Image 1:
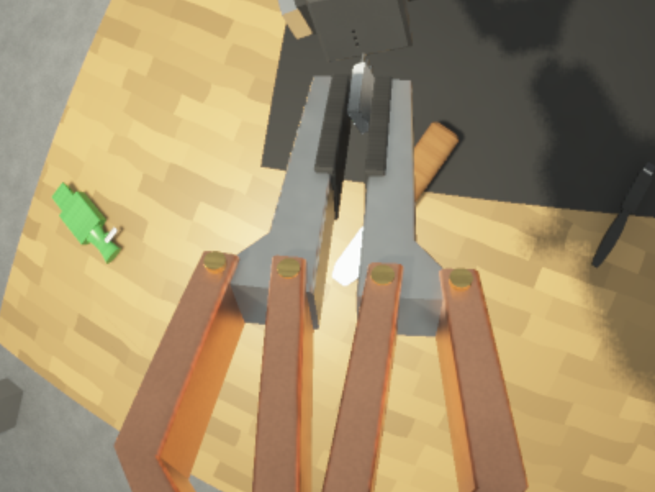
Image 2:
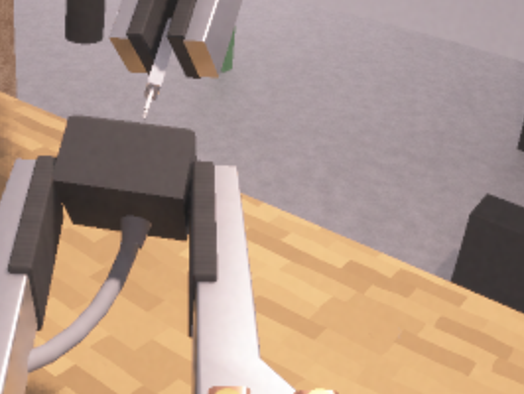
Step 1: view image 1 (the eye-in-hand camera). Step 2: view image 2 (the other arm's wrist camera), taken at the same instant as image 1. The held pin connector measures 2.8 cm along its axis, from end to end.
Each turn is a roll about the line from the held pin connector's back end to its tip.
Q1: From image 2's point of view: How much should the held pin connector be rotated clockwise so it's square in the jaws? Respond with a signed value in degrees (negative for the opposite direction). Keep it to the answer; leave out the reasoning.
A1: -26
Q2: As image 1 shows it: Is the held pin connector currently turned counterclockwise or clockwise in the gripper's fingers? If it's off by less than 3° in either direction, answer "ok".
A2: counterclockwise
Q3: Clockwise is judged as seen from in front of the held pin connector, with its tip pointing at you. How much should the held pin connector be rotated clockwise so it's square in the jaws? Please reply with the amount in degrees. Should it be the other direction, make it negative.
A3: -26
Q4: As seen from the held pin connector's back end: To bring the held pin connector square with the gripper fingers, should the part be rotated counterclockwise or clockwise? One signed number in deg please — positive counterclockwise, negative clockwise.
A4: -26
